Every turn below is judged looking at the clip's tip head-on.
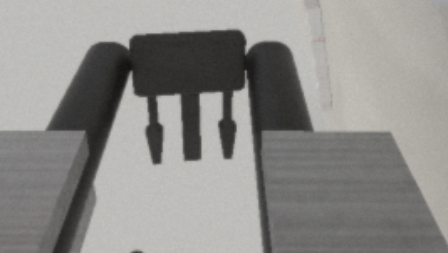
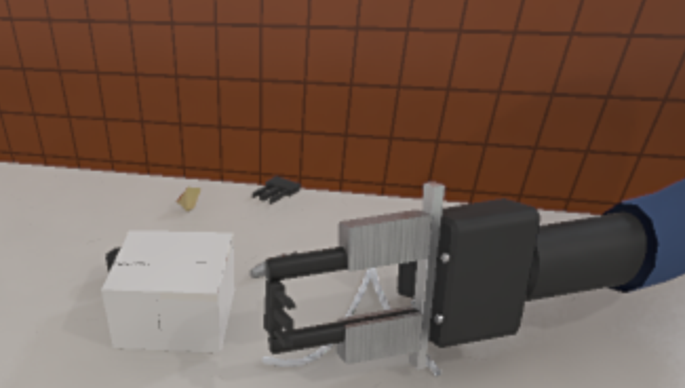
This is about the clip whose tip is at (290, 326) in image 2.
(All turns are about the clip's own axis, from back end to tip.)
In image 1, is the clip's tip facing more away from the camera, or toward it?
Away

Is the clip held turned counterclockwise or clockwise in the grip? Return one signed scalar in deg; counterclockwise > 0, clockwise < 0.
-6.5

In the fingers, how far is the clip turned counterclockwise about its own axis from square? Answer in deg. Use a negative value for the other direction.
-6.5
